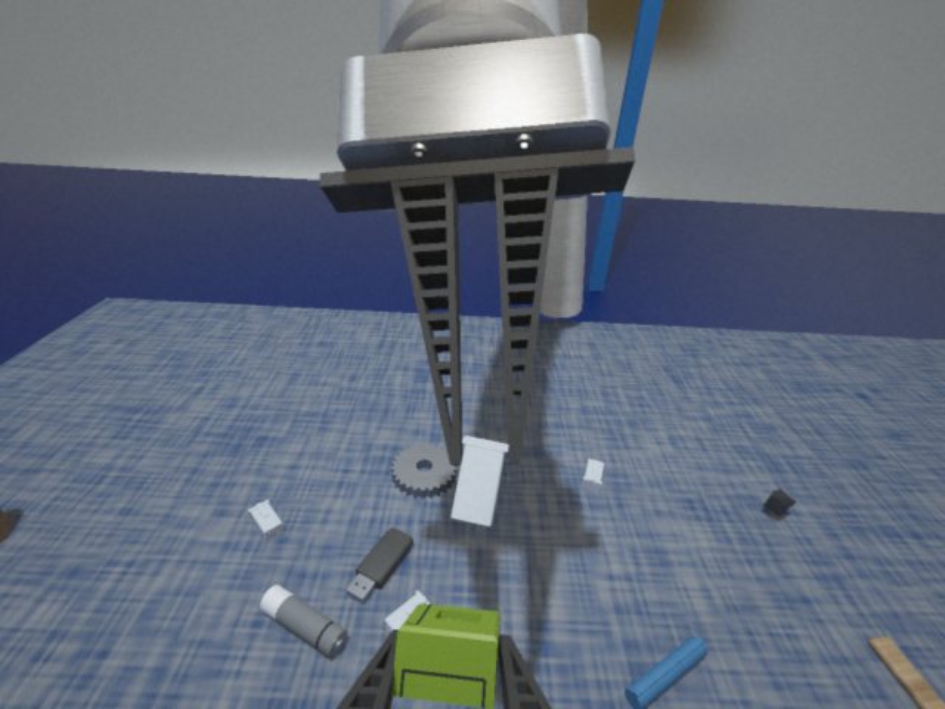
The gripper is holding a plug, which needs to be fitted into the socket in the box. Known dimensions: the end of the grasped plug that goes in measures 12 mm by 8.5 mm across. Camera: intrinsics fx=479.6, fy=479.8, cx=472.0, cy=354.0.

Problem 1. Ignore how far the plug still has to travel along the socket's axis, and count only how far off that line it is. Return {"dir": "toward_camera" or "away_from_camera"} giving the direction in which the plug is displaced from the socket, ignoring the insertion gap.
{"dir": "toward_camera"}
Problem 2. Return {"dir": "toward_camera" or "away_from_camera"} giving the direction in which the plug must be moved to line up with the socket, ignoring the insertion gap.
{"dir": "away_from_camera"}
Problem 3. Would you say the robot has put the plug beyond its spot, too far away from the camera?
No
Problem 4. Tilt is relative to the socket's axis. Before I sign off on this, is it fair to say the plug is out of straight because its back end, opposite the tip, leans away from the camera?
No
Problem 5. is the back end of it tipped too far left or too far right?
right
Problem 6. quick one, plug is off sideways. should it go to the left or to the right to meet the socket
to the left
